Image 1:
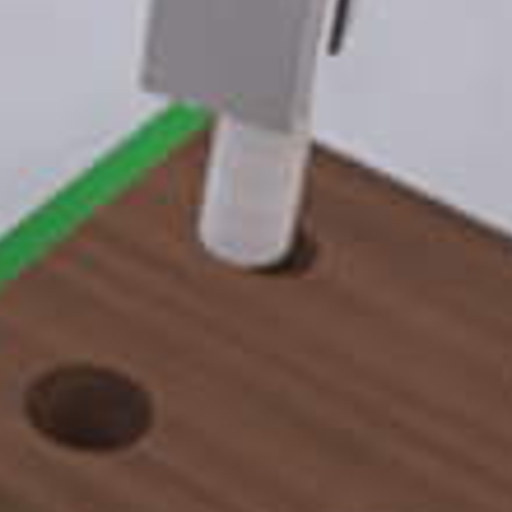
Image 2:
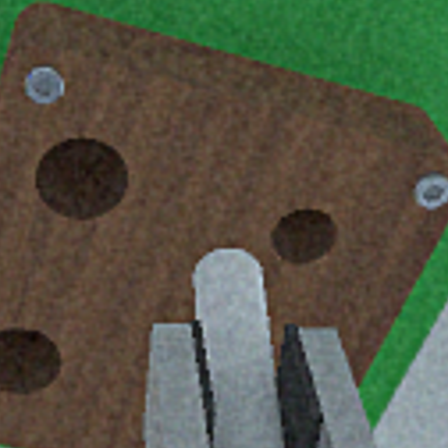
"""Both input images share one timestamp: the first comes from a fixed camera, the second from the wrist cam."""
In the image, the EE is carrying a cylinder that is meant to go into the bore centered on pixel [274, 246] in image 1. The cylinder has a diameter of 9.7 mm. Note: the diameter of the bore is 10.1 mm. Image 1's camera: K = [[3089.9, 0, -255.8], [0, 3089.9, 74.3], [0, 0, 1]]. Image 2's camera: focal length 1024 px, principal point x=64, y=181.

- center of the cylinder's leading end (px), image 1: x=244, y=233
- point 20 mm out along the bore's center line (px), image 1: x=295, y=107
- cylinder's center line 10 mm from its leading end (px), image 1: x=257, y=166
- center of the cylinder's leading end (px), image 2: x=227, y=275
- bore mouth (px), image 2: x=304, y=237
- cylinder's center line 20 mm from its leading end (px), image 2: x=235, y=368
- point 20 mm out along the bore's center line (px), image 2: x=332, y=313
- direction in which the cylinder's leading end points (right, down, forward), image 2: [0.09, -0.51, 0.85]
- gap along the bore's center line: 12 mm
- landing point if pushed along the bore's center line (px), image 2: x=217, y=233
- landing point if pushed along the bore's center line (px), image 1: x=232, y=315

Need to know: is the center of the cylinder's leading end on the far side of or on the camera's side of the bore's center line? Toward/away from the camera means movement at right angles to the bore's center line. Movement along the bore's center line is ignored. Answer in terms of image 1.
camera's side

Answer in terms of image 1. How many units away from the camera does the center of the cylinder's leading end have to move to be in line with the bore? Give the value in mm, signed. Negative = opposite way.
13

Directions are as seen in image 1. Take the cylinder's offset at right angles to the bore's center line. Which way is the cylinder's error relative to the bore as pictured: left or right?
Left

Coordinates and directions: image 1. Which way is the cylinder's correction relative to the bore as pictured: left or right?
Right

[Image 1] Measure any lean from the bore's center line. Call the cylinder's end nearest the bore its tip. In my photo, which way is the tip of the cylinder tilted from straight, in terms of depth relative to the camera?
Away from the camera
